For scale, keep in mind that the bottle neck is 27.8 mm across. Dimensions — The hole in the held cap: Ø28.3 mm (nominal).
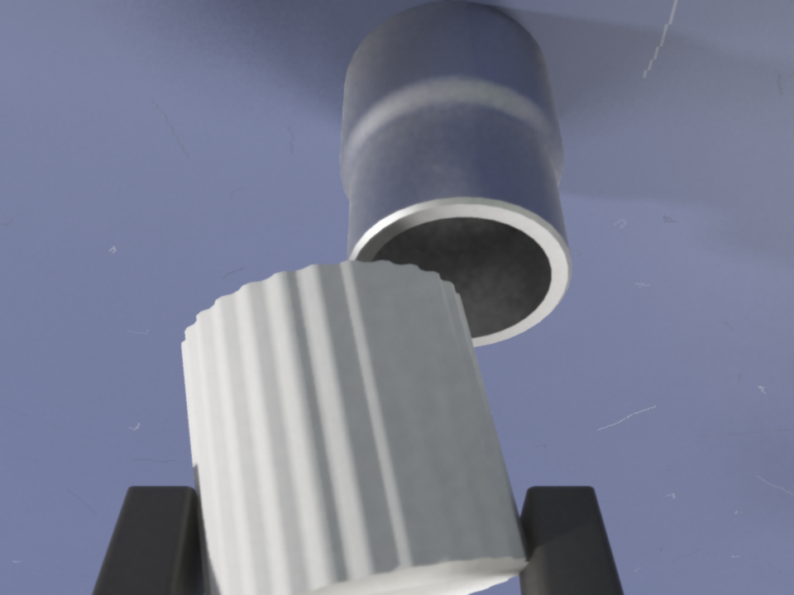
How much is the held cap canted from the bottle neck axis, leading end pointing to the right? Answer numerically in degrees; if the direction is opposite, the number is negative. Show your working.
Leading end at (325, 333)
20 mm back along its center line: (354, 495)
If it were straight, that would be at (314, 484)
The difference has a component of 37.7 px to the right
At about 9.35 px/mm, that's 37.7 / 9.35 = 4.0 mm
Its rear end leans asin(4.0 / 20) = 12° that way, so its leading end points to the left
Answer: -12

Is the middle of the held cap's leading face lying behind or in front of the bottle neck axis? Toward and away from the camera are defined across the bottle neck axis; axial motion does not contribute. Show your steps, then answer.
Leading end at (325, 333), bottle neck at (458, 283)
Gap along the axis ≈ 6.3 mm
Pushed straight on, it lands at (327, 293)
Its miss has a component of 10.5 px away from the viewer
Scale that way ≈ 5.27 px/mm
Offset = 10.5 / 5.27 = 2.0 mm
Answer: Behind

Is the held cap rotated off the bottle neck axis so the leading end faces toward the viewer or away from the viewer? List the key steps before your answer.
If it were straight, the held cap would be seen about 52° from end-on
It's seen about 65° from end-on
Its rear end leans 65 - 52 = 13° away from the viewer, so its leading end points toward the viewer
Answer: Toward
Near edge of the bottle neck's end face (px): (466, 204)
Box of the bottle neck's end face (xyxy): [351, 204, 567, 347]
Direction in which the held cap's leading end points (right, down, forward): [-0.20, -0.87, 0.44]
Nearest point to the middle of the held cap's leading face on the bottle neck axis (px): (461, 323)
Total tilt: 18 deg
